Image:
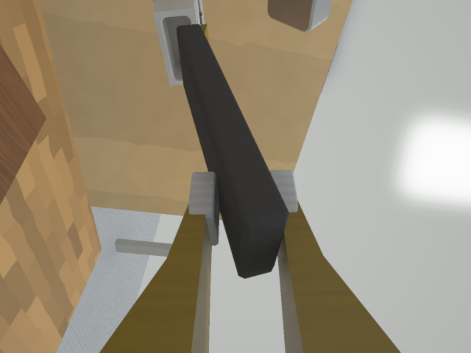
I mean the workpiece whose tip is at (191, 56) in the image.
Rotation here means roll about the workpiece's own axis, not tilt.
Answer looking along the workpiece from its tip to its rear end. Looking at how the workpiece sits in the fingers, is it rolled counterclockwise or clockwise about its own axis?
Counterclockwise
